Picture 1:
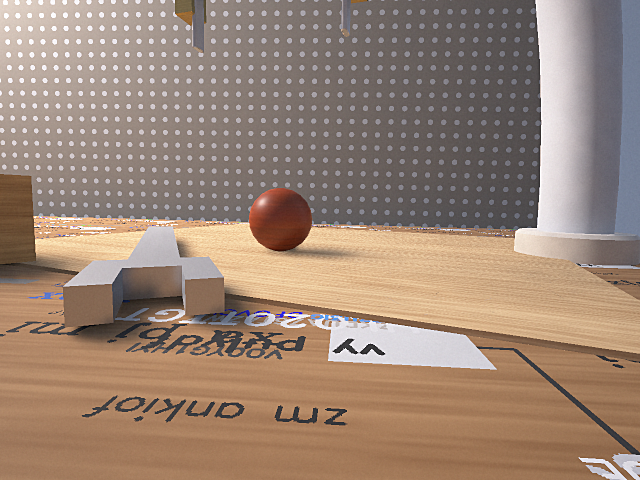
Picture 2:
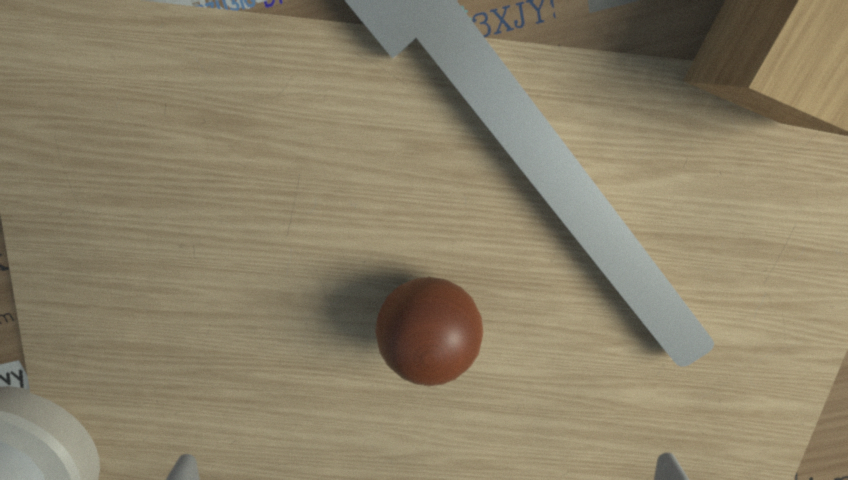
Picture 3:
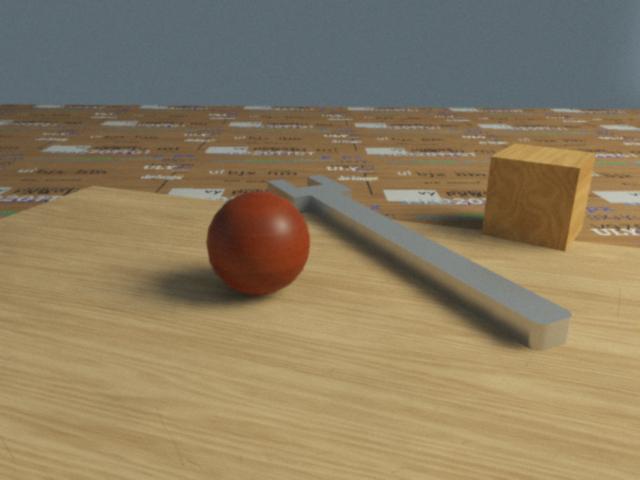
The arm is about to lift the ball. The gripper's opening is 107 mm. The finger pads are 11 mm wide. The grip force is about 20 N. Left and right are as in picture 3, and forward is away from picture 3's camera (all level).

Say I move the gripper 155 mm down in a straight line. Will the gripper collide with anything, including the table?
Yes.
